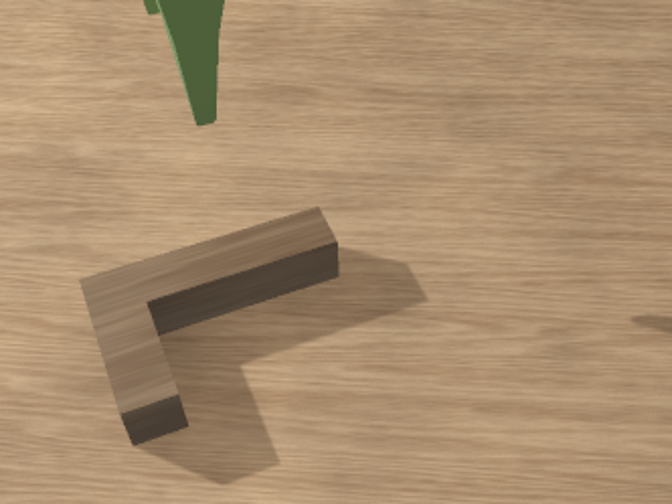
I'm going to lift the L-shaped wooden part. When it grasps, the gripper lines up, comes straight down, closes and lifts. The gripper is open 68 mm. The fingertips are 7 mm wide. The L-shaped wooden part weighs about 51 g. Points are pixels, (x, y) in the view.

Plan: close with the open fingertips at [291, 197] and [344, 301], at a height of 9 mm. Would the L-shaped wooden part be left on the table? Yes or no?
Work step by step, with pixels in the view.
Way in: clear.
The fingers overlap it by 15 mm from their tips.
Width at the pads: 22 mm
Once gripped, the pads press on it head-on.
Weight: about 51 g
Center of mass: [192, 306], 62 mm horizontally from the middle of where it's gripped
The pads can hold that.
Answer: No
